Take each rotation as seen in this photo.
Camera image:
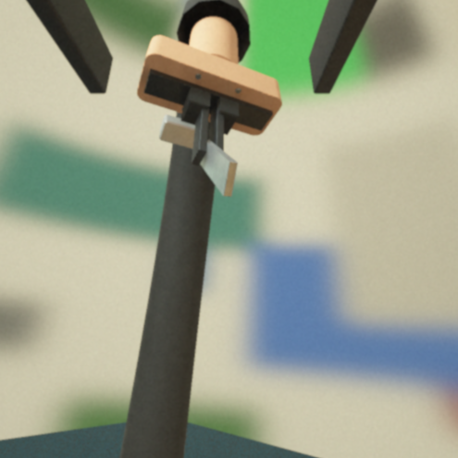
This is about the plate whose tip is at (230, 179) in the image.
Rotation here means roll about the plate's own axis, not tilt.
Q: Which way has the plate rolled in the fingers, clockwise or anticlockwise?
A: anticlockwise

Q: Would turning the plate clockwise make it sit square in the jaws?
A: yes
